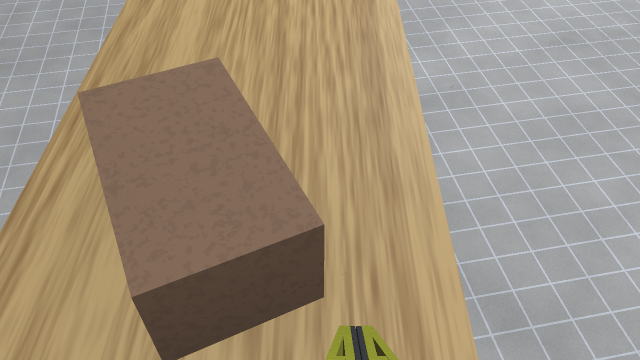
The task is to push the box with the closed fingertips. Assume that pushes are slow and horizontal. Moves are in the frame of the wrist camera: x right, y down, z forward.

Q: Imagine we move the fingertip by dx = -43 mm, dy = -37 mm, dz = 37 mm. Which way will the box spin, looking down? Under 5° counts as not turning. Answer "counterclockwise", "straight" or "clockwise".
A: straight

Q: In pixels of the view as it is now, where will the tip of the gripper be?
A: (234, 216)

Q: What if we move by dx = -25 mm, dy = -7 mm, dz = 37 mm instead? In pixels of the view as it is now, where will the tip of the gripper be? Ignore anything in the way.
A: (281, 297)

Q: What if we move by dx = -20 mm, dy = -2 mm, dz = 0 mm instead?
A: (289, 340)
